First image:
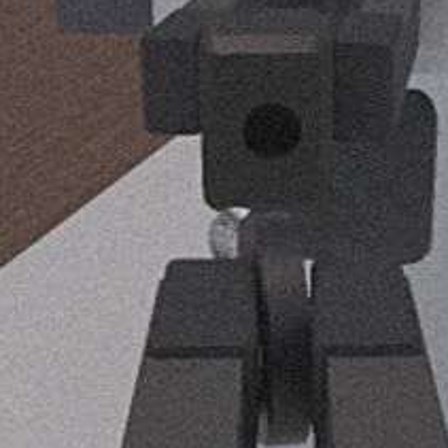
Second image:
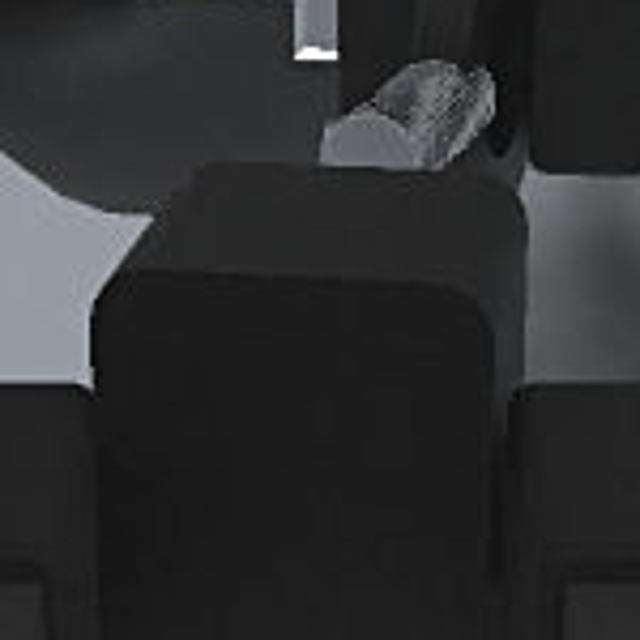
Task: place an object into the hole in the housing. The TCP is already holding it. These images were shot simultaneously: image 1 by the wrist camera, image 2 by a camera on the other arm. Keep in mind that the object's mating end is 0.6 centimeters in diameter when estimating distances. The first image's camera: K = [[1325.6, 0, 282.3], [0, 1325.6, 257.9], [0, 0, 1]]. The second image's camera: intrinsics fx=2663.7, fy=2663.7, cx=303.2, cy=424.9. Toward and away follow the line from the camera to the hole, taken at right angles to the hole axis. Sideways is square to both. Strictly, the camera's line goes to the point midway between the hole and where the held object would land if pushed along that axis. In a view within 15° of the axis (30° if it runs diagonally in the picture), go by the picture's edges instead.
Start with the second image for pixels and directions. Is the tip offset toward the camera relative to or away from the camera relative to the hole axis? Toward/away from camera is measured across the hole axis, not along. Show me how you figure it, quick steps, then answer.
Tip at [369, 164], hole at [365, 382]
Gap along the axis ≈ 27.1 mm
Pushed straight in, it lands at [289, 321]
Its miss has a component of 23.8 px toward the camera
Scale that way ≈ 19.97 px/mm
Offset = 23.8 / 19.97 = 1.2 mm
Final answer: Toward
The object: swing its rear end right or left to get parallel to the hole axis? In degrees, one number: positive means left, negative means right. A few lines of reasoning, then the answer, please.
Tip at [369, 164]
30 mm back along its center line: [504, 48]
If it were straight, that would be at [431, 42]
The difference has a component of 68.5 px right
At about 15.14 px/mm, that's 68.5 / 15.14 = 4.5 mm
Its rear end leans asin(4.5 / 30) = 9° that way, so its tip points left
Final answer: 9
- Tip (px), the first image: [235, 233]
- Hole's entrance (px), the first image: [271, 131]
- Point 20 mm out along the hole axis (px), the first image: [271, 185]
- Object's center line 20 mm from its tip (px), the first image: [265, 312]
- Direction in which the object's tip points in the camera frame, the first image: [-0.17, -0.36, 0.92]
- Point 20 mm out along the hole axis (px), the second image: [417, 254]
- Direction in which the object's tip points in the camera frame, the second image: [-0.32, 0.34, -0.88]
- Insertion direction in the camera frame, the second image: [-0.16, 0.36, -0.92]
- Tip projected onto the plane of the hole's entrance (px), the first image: [242, 154]
